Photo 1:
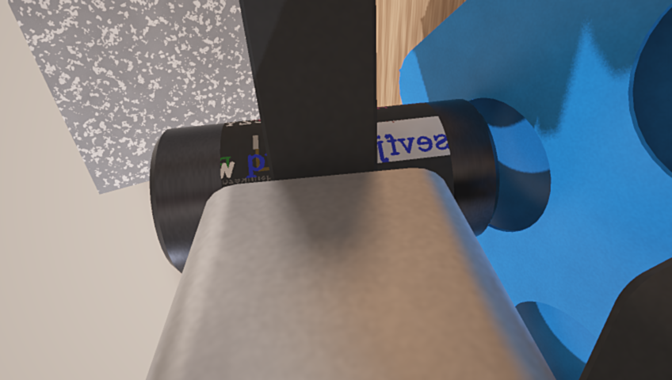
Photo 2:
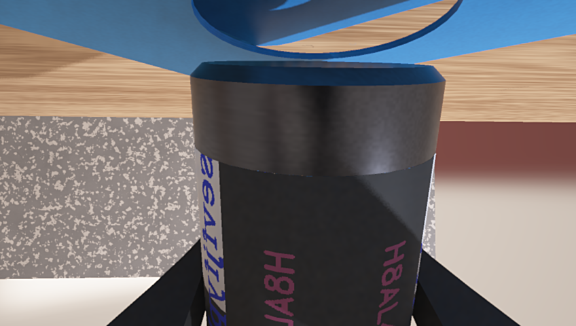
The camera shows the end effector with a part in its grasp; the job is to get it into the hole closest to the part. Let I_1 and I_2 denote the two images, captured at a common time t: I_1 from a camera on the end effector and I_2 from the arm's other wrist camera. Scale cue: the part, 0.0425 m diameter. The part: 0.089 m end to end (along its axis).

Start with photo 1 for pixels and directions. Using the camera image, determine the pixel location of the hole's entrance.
(489, 166)

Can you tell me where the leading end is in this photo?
(468, 167)

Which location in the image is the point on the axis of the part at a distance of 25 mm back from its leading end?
(389, 177)

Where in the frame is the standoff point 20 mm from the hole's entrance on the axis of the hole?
(438, 185)

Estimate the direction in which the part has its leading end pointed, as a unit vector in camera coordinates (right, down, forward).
[0.99, -0.12, 0.08]

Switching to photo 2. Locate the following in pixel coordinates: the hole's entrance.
(323, 17)

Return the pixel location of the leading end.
(315, 63)

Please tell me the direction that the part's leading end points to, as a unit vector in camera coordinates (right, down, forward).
[0.01, -0.96, -0.29]

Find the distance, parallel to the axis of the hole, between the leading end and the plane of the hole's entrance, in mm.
7.4 mm

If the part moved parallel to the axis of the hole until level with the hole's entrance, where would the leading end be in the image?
(315, 21)

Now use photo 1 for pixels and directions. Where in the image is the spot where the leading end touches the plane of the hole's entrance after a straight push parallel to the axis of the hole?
(486, 161)

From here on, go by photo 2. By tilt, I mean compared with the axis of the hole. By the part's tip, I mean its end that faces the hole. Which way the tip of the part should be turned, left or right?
It should be turned to the left.

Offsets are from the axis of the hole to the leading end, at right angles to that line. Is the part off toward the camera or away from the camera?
away from the camera

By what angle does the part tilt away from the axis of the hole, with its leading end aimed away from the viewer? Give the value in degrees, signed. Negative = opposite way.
-19
